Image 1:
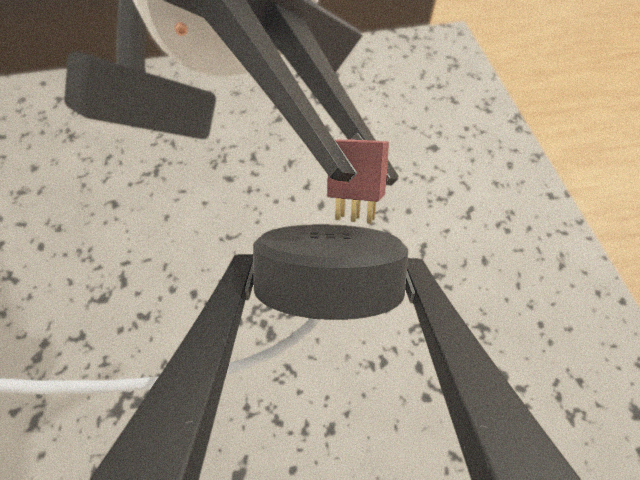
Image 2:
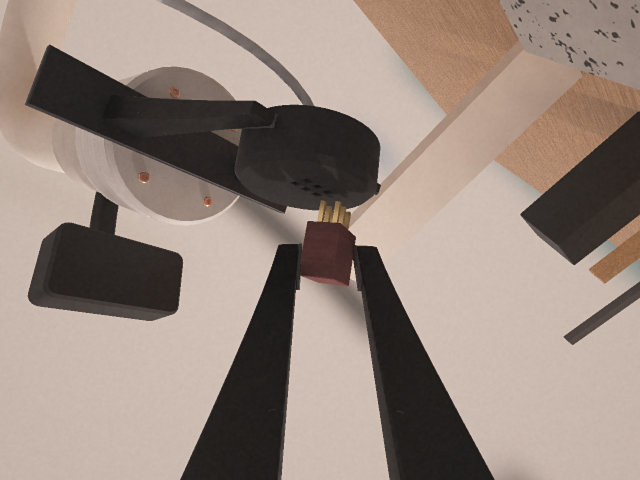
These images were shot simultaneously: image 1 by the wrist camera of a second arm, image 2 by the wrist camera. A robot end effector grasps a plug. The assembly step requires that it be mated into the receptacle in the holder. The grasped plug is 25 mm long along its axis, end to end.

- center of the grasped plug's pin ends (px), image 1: x=355, y=219
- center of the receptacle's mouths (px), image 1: x=330, y=235
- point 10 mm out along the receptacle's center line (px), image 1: x=331, y=203
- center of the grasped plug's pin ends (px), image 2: x=336, y=206
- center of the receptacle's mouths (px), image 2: x=311, y=188
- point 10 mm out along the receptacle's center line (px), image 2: x=307, y=217
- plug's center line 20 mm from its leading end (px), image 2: x=326, y=266
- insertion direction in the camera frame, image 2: [0.12, -0.96, 0.23]
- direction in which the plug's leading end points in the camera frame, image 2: [0.16, -0.97, 0.20]
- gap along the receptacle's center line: 4.3 mm
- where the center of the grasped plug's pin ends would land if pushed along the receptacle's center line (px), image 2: x=337, y=194
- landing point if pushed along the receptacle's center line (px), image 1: x=354, y=233

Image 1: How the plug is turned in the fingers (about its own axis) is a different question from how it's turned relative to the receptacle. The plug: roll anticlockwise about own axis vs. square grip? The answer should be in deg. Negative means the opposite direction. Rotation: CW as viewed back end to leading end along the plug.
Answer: 23

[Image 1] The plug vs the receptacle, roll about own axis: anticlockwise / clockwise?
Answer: clockwise

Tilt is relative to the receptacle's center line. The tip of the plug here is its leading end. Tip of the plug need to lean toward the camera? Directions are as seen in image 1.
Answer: Yes

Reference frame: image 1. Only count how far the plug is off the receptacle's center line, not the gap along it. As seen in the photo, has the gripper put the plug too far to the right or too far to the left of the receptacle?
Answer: It has put it too far to the right.

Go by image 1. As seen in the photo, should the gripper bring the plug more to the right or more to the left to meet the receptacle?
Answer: It should bring it more to the left.

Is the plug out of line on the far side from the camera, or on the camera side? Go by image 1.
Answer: On the far side from the camera, 5.2 mm.
